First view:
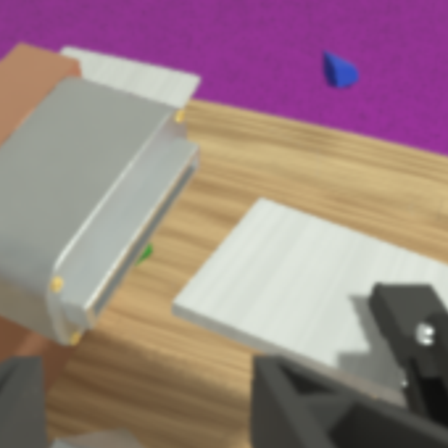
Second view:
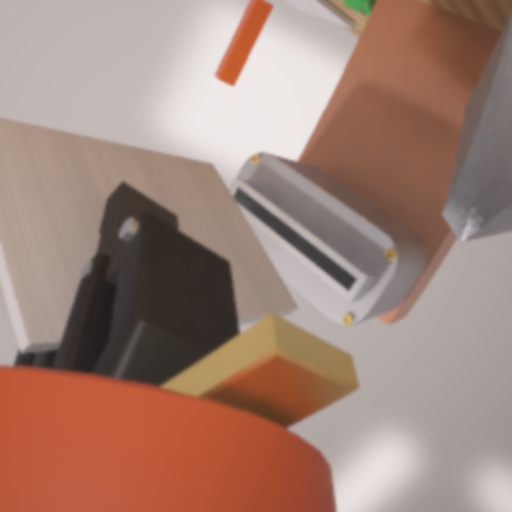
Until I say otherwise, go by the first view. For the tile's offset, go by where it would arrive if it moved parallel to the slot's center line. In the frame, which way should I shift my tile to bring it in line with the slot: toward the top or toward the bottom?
bottom
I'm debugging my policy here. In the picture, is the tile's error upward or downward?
Upward
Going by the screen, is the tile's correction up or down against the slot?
The correction is down on the screen.
